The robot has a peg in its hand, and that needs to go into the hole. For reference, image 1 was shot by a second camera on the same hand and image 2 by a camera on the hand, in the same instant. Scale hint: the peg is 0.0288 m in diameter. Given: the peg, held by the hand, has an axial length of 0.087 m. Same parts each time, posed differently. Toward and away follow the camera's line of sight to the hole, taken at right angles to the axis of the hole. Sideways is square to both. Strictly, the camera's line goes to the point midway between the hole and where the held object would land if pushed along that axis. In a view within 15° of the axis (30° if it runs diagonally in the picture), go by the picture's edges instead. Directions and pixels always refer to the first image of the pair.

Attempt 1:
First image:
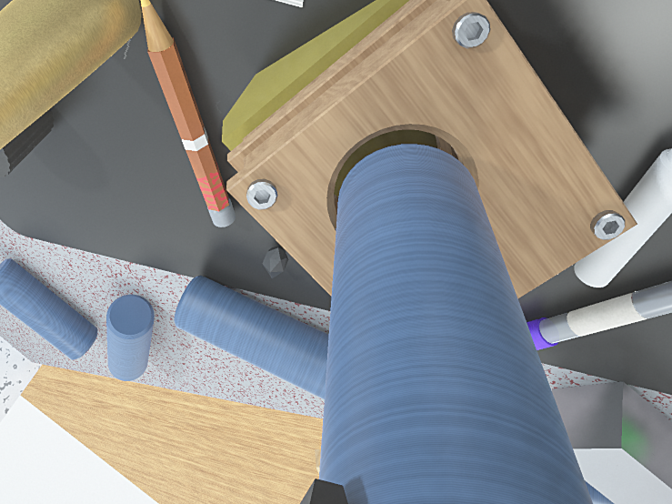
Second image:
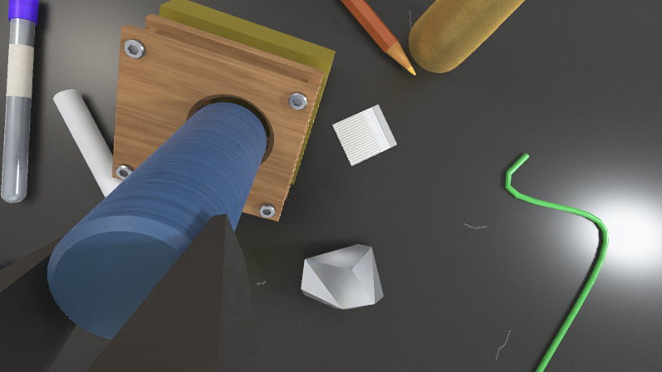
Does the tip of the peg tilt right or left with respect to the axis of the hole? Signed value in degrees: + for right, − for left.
12
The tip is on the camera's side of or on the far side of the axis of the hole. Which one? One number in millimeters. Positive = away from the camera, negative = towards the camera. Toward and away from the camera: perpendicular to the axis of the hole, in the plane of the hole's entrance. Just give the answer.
-0.1
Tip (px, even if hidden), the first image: (405, 200)
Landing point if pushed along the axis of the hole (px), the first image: (402, 195)

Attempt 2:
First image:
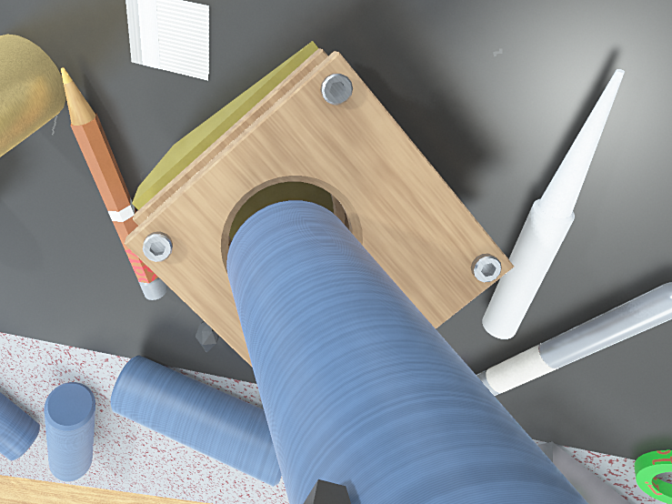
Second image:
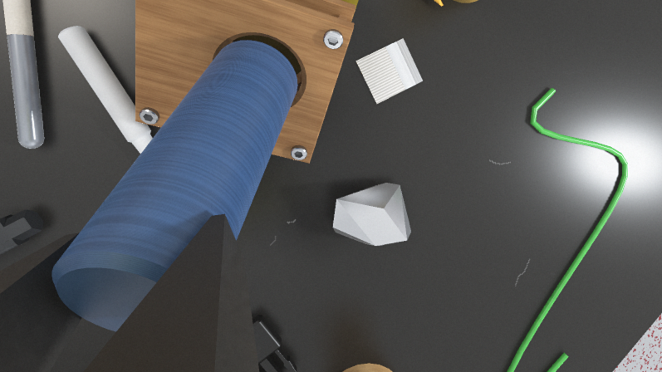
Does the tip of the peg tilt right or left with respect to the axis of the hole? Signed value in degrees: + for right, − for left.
-3
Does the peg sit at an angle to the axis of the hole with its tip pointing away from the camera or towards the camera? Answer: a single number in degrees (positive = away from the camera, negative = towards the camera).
-3
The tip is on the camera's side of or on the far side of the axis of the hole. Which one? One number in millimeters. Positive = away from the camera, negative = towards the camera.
1.0
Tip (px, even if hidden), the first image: (288, 257)
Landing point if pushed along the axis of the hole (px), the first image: (286, 251)

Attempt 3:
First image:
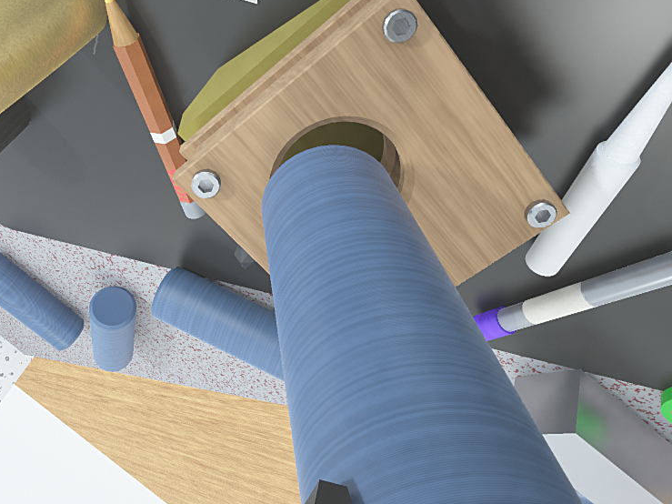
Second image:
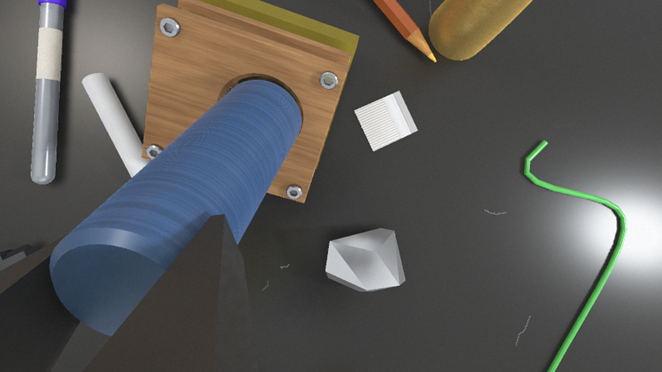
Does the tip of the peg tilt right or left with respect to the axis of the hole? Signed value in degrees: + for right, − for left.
-1
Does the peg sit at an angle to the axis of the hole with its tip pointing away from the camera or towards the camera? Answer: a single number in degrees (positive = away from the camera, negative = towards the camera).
-3
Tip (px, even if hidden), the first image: (326, 201)
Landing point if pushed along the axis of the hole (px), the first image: (321, 187)

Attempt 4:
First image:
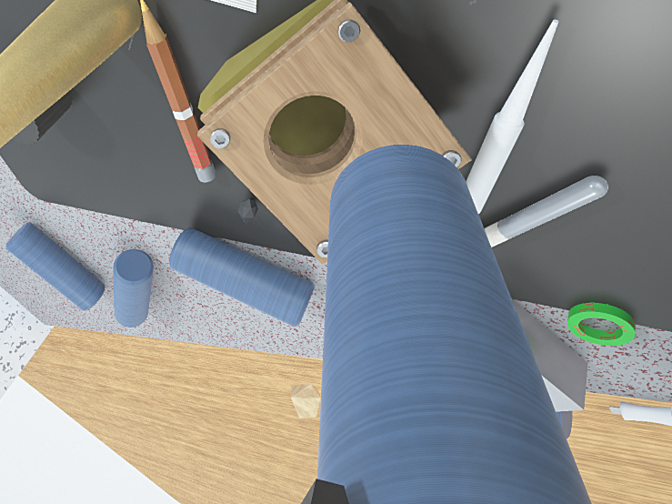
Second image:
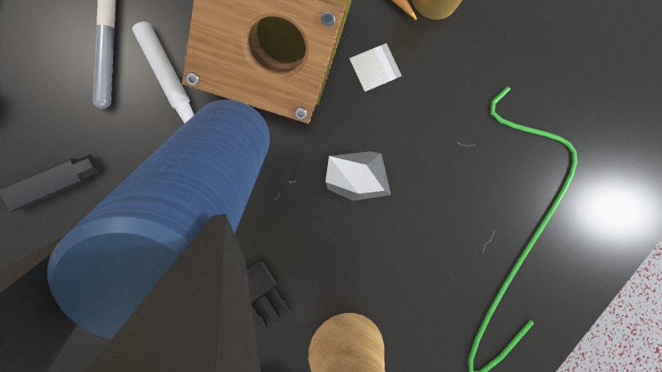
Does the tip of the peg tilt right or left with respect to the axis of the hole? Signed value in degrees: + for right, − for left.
10
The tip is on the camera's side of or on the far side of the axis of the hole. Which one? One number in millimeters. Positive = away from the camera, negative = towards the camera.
-6.7
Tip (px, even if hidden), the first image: (397, 201)
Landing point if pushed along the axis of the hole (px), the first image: (343, 105)

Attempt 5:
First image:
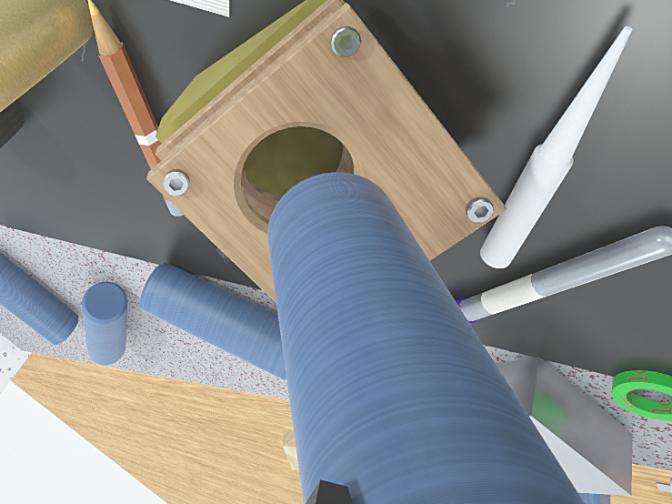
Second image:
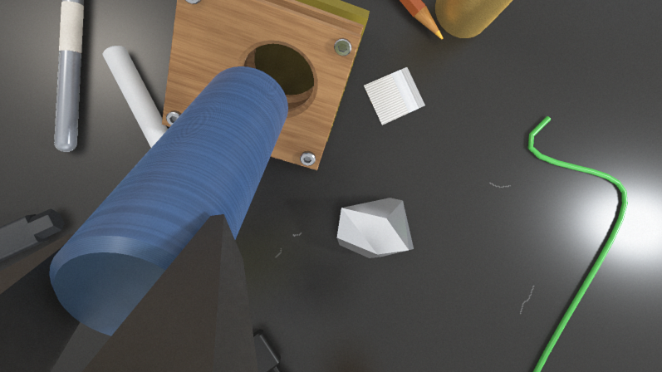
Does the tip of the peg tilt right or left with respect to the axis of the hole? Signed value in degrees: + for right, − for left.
-1
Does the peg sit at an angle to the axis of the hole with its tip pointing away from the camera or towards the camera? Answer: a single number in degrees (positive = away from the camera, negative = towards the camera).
2
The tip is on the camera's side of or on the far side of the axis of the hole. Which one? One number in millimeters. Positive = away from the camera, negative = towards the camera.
3.3
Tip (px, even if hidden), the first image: (331, 228)
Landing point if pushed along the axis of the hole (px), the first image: (319, 190)

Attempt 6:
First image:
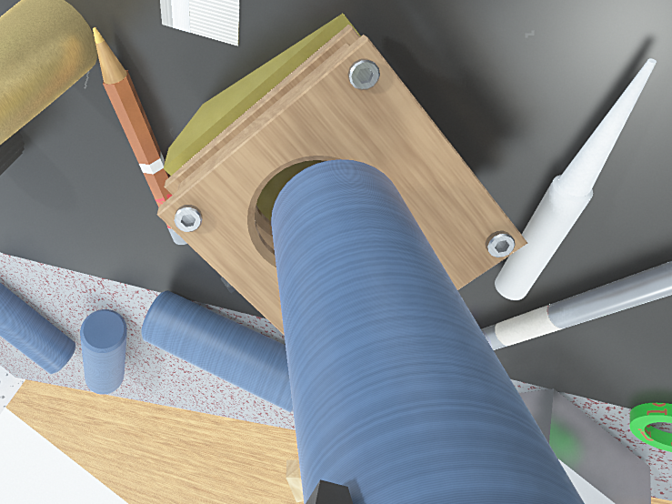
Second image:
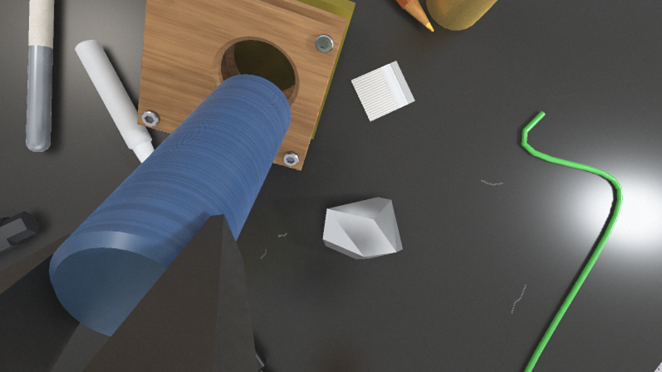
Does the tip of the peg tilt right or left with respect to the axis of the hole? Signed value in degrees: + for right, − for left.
1
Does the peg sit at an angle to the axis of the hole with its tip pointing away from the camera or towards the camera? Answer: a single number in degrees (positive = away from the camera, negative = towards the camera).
-1
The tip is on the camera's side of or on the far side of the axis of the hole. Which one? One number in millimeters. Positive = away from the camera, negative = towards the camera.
-5.6
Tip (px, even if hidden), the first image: (335, 215)
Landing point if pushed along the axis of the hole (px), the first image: (326, 193)
